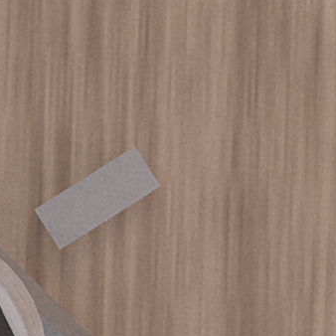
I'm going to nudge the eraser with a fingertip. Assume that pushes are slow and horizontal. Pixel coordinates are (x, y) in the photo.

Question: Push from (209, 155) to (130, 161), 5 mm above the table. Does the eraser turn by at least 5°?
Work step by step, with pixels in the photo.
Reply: In the photo, it goes mostly left.
The center of mass is at (97, 198).
The push's line passes above the center of mass.
Pushing left, above the center of mass, turns it counterclockwise.
Answer: Yes
